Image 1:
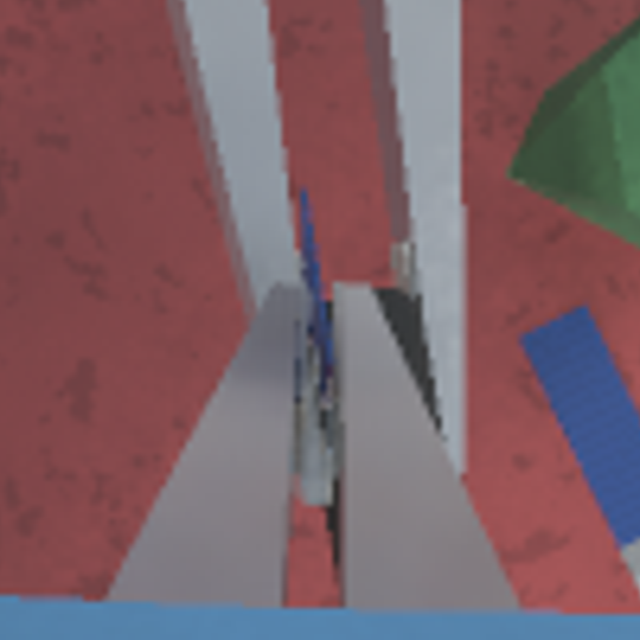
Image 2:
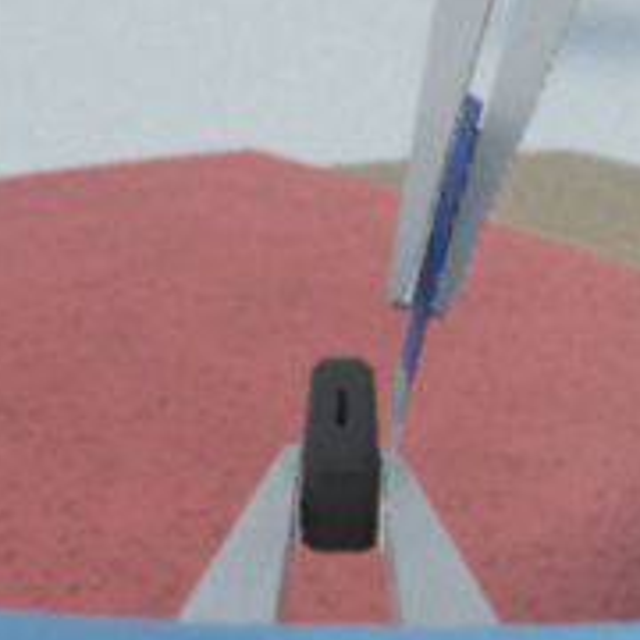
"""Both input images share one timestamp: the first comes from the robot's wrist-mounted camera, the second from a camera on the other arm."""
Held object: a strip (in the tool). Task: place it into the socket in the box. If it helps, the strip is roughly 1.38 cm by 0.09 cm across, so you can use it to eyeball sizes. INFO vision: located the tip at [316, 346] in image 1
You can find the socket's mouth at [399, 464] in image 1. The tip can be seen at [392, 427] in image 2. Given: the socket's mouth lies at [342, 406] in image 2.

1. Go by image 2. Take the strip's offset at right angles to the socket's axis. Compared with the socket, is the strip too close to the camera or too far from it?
Too close
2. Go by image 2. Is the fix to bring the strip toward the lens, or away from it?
Away from the lens, 13.6 mm.
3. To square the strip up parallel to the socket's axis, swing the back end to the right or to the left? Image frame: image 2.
left
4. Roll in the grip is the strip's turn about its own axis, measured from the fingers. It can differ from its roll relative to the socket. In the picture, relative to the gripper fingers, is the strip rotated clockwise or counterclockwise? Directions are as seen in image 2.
It's rotated counterclockwise.
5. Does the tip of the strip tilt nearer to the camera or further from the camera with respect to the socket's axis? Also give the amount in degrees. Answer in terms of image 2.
0.7 degrees nearer
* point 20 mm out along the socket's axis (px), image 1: [445, 449]
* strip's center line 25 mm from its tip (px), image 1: [316, 316]
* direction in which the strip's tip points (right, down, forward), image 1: [-0.12, 0.16, 0.98]
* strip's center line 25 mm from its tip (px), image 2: [431, 271]
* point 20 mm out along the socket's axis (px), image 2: [345, 290]
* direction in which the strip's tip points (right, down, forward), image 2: [-0.24, 0.90, 0.36]
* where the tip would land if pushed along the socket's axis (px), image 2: [391, 444]
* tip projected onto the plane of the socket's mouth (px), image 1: [311, 350]
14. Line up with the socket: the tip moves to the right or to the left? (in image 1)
right
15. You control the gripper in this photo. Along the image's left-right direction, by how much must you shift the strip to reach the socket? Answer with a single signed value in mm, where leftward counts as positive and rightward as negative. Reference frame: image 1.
-10.0 mm
